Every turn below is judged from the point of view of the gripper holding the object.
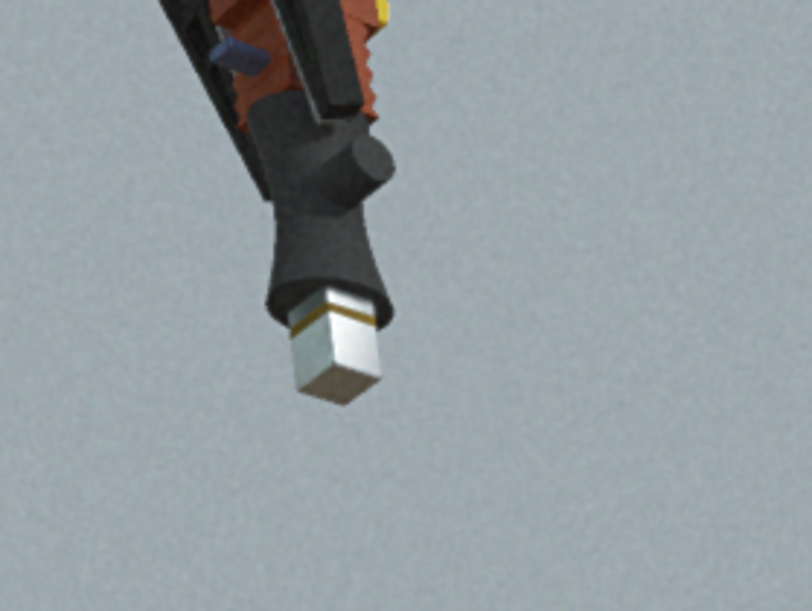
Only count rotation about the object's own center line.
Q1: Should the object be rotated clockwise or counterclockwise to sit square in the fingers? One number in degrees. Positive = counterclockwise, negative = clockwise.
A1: -15
